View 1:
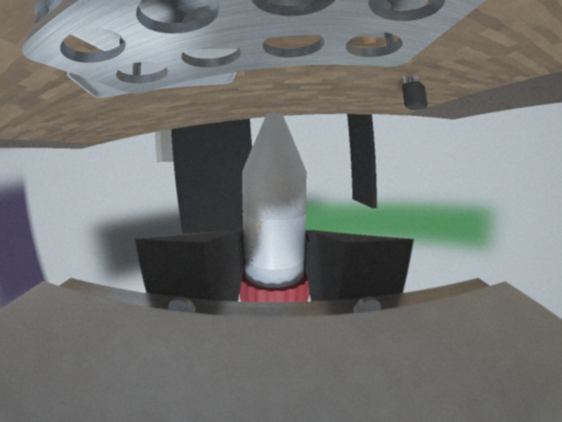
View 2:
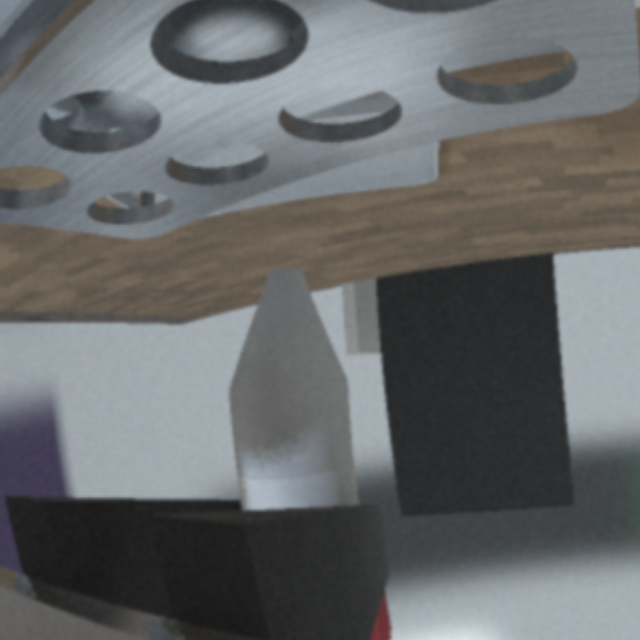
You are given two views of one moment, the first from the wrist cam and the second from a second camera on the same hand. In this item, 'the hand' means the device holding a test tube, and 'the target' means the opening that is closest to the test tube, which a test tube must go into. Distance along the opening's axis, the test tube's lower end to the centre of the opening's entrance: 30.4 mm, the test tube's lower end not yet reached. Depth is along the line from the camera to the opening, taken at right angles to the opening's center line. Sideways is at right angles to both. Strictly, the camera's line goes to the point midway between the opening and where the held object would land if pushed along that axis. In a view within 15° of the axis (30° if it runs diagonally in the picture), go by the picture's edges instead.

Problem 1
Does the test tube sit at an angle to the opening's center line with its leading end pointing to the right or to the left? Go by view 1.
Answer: Right

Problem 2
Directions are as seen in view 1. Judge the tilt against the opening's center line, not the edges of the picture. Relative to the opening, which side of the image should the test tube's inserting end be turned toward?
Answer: Left

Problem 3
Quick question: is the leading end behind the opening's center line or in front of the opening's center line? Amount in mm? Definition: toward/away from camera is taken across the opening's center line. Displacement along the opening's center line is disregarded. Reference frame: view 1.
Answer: 3.8 mm in front

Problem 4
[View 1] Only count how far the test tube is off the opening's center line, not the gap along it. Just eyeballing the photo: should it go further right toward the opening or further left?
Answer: It should go further right.

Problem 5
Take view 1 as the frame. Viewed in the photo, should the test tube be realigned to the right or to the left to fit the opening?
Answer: Right

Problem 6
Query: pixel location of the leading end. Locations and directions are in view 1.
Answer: (274, 114)

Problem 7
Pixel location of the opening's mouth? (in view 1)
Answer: (293, 44)

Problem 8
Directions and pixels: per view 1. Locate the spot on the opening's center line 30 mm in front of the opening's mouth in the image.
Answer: (300, 113)

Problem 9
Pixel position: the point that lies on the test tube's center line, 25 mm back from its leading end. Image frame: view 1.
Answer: (274, 180)

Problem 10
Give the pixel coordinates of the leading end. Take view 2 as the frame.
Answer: (286, 270)

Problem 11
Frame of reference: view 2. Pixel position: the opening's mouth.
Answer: (340, 116)

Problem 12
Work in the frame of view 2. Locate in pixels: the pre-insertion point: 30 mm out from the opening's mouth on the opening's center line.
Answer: (338, 259)

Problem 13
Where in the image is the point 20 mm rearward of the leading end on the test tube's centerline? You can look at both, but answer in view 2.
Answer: (287, 376)

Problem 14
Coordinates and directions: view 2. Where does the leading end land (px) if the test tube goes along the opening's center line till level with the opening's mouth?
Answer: (290, 124)

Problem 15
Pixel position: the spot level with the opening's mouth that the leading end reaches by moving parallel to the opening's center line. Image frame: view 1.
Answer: (268, 42)

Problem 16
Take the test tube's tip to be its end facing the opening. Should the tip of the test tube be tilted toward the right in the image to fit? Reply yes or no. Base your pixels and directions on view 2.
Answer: no

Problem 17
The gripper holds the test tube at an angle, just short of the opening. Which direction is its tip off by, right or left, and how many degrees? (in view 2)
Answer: Right, 3 degrees
